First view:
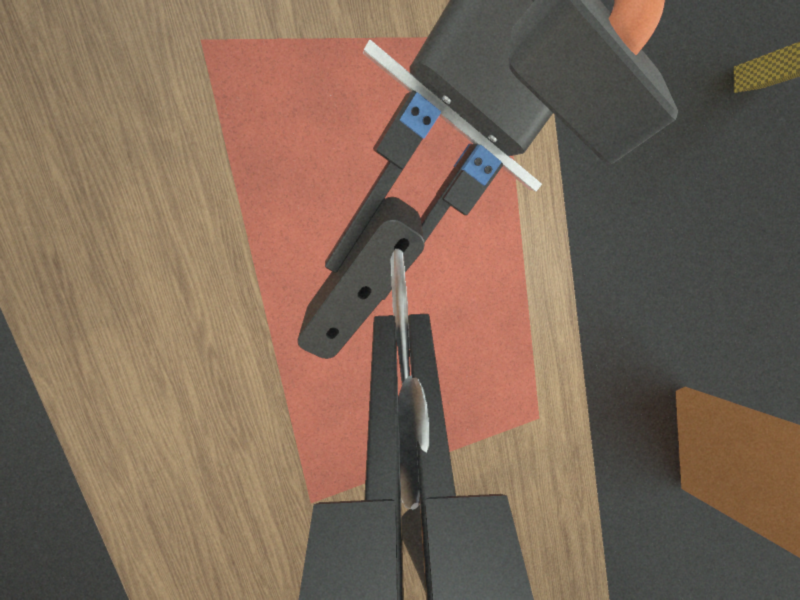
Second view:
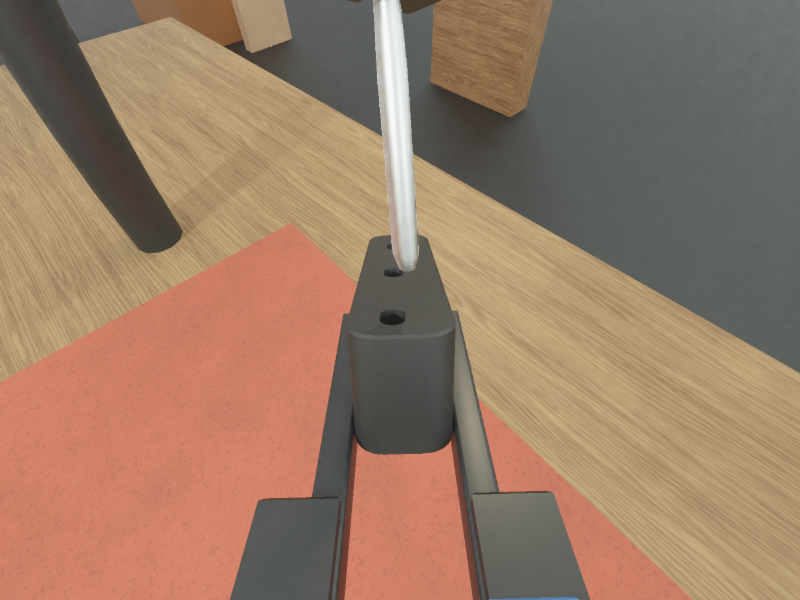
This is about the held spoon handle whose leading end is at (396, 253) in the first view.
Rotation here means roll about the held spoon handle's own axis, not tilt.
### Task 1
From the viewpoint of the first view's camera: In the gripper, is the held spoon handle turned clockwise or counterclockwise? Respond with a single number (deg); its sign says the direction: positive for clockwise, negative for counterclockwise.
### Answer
20

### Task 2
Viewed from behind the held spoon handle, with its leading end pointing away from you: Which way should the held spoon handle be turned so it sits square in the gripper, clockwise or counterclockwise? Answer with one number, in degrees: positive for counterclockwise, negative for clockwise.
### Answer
20

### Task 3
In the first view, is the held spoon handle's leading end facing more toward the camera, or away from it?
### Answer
away

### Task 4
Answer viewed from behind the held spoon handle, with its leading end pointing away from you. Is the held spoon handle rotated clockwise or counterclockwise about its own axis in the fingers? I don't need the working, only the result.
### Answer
clockwise
